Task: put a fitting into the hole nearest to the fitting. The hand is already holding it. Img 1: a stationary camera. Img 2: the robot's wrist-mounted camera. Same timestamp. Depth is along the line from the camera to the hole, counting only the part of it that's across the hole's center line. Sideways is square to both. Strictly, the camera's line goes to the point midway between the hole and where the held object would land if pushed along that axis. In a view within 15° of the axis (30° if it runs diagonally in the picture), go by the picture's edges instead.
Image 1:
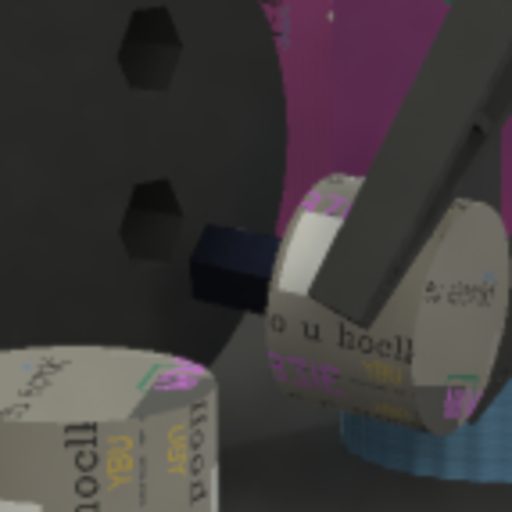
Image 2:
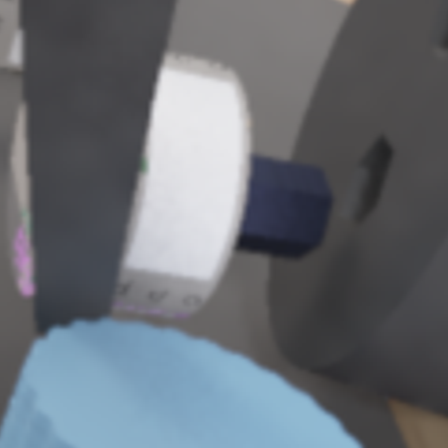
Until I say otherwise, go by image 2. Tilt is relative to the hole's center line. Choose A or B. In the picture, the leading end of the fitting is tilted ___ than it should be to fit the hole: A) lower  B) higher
B
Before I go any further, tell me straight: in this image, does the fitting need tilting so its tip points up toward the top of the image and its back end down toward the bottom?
No
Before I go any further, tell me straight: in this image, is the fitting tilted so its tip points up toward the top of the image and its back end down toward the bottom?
Yes
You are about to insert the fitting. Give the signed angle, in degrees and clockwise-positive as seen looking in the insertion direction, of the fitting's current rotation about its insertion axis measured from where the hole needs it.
+14.0°
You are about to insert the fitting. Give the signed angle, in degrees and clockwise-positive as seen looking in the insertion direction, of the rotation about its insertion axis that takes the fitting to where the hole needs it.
-14.0°
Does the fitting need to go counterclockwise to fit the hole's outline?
Yes
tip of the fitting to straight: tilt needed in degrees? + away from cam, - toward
-9.1°
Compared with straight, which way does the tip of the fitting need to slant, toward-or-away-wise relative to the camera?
Toward the camera
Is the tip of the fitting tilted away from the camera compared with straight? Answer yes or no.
yes
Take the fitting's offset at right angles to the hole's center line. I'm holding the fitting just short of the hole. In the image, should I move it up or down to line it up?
up
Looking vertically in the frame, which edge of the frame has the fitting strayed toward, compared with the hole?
The bottom edge
